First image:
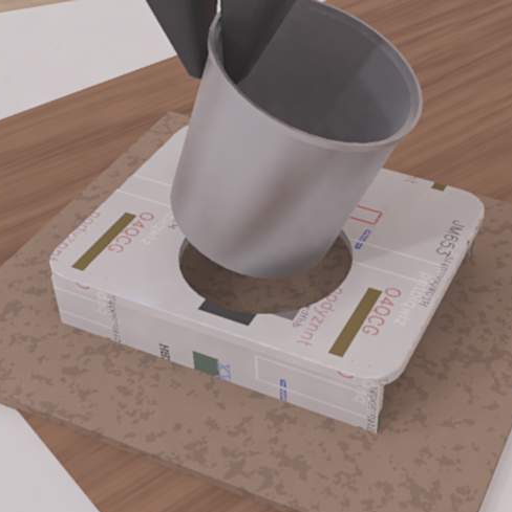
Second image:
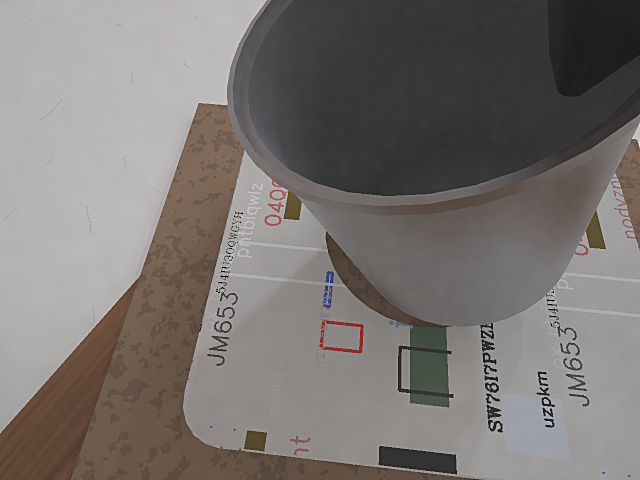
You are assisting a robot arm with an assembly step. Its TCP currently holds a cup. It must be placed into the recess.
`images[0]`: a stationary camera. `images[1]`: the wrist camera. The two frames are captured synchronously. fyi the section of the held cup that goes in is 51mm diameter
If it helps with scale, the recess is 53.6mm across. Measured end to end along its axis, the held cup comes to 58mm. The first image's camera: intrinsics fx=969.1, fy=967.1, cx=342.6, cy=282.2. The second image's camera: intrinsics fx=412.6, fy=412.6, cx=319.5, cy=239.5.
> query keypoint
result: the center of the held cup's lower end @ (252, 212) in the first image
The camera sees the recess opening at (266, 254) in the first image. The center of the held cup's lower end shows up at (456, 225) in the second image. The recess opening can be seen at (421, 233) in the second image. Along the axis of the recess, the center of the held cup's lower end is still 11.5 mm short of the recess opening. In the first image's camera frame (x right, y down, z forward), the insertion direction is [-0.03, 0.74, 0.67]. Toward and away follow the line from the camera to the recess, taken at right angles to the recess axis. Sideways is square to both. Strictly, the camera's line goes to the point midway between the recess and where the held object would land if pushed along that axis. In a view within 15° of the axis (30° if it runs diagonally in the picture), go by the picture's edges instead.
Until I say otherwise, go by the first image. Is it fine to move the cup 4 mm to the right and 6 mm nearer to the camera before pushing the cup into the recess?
No. Tilt the cup's upper end 19° to the left and 9° further from the camera, pivoting on its leading end. Then make that move, and guide it straight in.
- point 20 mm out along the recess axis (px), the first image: (264, 202)
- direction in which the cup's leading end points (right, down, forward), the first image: [-0.36, 0.61, 0.70]
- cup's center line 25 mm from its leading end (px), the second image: (446, 165)
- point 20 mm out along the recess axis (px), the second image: (440, 192)
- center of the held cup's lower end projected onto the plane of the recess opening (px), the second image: (443, 247)
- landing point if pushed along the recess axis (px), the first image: (254, 241)
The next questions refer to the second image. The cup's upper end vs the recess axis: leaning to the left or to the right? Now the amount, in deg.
18° left
